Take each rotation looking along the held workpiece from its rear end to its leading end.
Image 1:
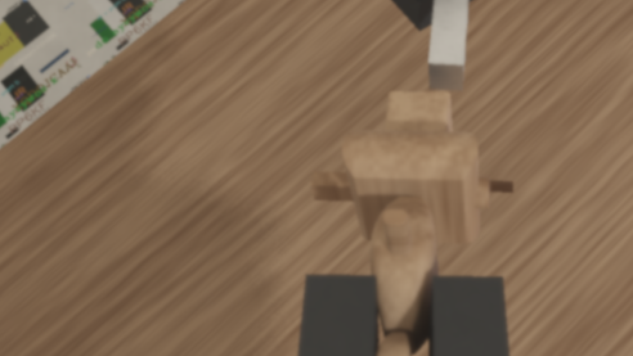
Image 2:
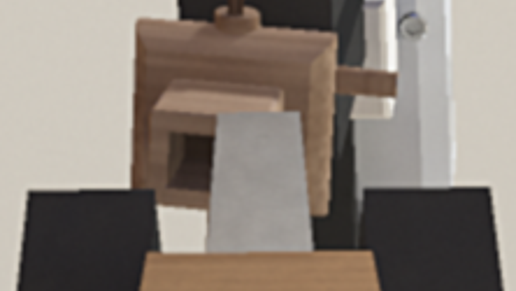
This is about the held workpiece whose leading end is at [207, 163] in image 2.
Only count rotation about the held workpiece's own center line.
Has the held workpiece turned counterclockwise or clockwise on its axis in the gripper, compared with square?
Counterclockwise
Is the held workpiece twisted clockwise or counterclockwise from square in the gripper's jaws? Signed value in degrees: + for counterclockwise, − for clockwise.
5.0
